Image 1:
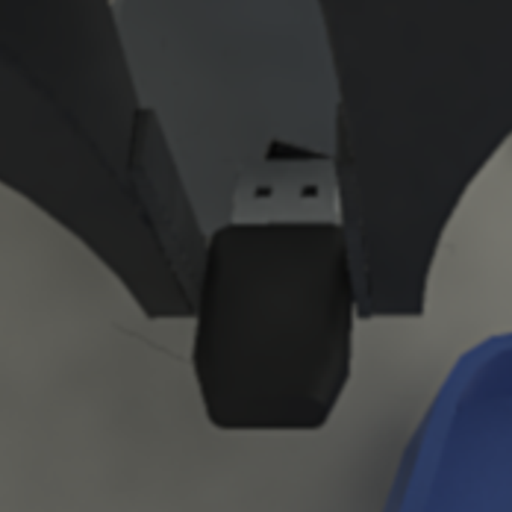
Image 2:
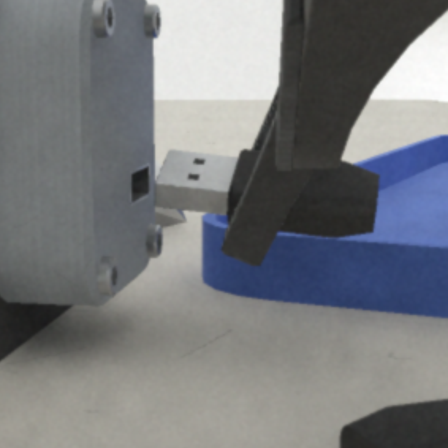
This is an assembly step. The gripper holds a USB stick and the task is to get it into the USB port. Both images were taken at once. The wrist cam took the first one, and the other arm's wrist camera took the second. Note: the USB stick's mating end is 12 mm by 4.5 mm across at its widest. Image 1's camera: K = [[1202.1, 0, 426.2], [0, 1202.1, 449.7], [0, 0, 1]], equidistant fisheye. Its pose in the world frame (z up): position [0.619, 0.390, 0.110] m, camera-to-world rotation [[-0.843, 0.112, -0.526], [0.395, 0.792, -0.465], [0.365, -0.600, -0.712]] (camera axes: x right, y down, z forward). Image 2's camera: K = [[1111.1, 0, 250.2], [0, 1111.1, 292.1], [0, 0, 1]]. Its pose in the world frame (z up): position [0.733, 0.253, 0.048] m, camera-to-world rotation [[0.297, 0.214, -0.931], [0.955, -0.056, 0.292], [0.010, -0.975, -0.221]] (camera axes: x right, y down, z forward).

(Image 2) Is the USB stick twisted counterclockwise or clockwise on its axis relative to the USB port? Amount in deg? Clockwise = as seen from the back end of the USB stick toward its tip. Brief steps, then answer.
Across its tip, its midline runs from [161, 189] to [161, 165]
Matched to the USB port, that would run from [160, 190] to [162, 163]
So it's rolled about 21° counterclockwise
Answer: Counterclockwise, 21°

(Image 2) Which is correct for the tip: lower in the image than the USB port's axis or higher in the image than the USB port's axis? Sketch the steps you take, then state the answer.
Tip at [161, 177], USB port at [140, 183]
Gap along the axis ≈ 4.3 mm
Pushed straight in, it lands at [135, 176]
Its miss has a component of 7.2 px up in the image
Scale that way ≈ 6.08 px/mm
Offset = 7.2 / 6.08 = 1.2 mm
Answer: Higher

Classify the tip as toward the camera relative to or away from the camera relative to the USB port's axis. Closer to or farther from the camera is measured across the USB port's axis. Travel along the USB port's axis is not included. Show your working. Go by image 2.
Image 2: tip at [161, 177], USB port at [140, 183]
Image 1: tip at [291, 172], USB port at [314, 168]
Let g be the gap along the axis, d the offset away from image 2's camera, and s the offset downward in image 2
s ≈ -1.2 mm
In image 2 it looks 3.4 mm out along the axis: 0.97 g + 0.24 d = 3.4
In image 1 it looks -2.5 mm across the axis (right is positive): 0.95 d - 0.33 s = -2.5
Solving: g = 4.3 mm, d = -3.0 mm
Answer: Toward

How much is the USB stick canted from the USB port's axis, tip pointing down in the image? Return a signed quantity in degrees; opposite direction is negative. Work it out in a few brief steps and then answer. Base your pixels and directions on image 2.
Tip at [161, 177]
30 mm back along its center line: [344, 199]
If it were straight, that would be at [345, 182]
The difference has a component of 17.0 px down in the image
At about 6.27 px/mm, that's 17.0 / 6.27 = 2.7 mm
Its back end leans asin(2.7 / 30) = 5° that way, so its tip points up in the image
Answer: -5

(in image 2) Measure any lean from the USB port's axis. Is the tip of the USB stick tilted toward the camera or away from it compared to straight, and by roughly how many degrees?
Toward the camera, 3°
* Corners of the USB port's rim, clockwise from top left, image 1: [272, 139], [367, 168], [355, 196], [261, 168]
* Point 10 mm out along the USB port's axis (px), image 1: [307, 219]
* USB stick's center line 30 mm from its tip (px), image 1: [270, 372]
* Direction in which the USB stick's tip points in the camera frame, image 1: [0.00, -0.83, 0.56]
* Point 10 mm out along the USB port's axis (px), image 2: [199, 185]
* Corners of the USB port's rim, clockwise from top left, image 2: [130, 173], [148, 165], [149, 193], [131, 203]
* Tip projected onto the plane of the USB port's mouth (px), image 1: [295, 151]
